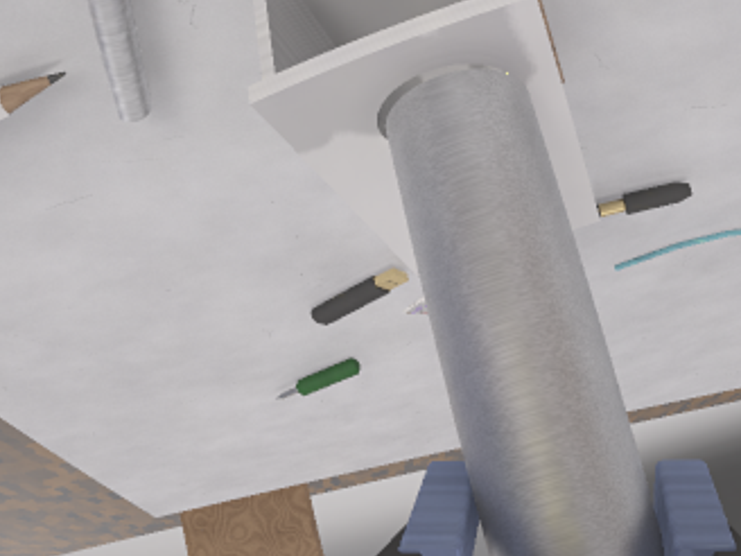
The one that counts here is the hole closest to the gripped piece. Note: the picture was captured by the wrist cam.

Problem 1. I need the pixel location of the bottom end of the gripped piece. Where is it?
(458, 114)
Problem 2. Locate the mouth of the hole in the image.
(448, 109)
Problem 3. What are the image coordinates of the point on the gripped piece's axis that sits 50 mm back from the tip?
(514, 322)
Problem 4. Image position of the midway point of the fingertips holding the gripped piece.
(567, 488)
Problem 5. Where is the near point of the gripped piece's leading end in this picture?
(447, 73)
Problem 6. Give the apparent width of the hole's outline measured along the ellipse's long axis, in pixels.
146 px
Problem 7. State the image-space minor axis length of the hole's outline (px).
80 px
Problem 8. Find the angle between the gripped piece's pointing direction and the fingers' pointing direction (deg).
58 degrees
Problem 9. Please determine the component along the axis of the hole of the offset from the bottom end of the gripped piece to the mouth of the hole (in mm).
4.5 mm
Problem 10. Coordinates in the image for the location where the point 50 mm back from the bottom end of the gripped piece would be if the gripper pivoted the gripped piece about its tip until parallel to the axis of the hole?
(514, 322)
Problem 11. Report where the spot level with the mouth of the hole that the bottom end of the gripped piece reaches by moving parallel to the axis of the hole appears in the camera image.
(454, 98)
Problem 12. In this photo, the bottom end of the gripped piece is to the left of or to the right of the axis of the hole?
Right
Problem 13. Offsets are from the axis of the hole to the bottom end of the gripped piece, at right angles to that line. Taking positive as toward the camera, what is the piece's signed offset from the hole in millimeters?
+3.6 mm
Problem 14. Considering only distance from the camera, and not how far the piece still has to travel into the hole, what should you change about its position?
Move it farther from the camera
